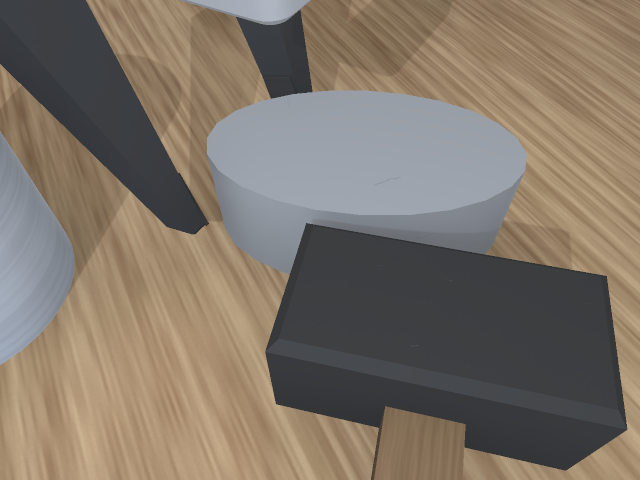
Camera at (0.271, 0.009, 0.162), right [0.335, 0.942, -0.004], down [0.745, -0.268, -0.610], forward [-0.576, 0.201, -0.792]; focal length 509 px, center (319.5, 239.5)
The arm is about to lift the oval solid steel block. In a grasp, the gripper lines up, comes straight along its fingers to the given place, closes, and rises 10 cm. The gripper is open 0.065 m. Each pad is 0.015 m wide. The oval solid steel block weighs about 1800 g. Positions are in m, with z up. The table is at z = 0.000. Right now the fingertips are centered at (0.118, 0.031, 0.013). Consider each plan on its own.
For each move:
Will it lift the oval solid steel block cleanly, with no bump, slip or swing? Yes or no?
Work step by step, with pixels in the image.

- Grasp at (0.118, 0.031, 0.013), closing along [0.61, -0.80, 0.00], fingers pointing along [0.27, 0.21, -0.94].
Open fingertips: (196, 220) and (293, 126)
Their height above the table: 0.013 m
Way in: clear.
The fingers overlap it by 0.028 m from their tips.
They meet a corner or a slope.
That's too steep for friction to hold.
Answer: No

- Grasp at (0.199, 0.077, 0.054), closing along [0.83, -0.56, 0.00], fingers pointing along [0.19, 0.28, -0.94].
Open fingertips: (457, 320) and (476, 141)
Their height above the table: 0.054 m
Way in: clear.
Between the pads: nothing. They close 0.011 m short of it.
Answer: No
